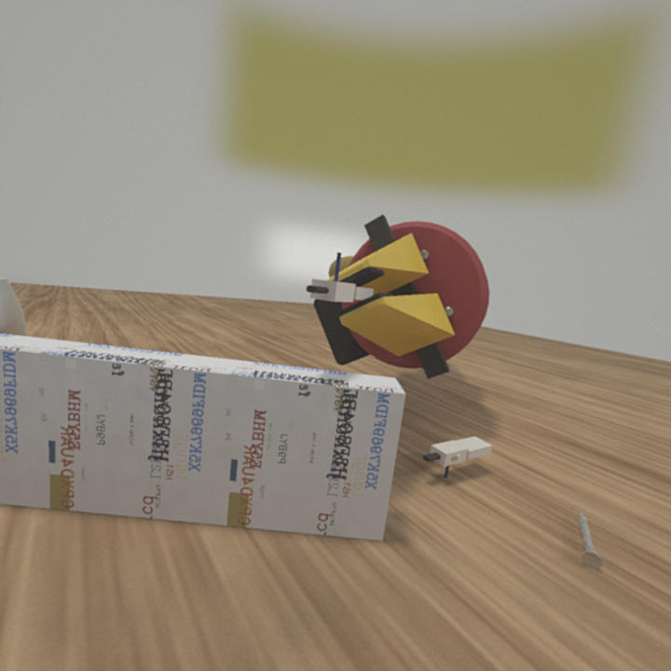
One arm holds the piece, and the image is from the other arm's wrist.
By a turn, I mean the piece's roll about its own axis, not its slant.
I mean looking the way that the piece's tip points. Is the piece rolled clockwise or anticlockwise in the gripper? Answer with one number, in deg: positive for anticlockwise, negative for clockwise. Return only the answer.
31
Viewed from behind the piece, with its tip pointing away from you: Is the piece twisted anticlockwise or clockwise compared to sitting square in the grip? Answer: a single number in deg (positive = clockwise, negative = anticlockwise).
-31
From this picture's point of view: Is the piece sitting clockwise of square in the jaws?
yes
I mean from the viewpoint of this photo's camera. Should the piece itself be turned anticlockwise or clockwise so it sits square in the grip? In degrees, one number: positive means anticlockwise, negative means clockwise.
31
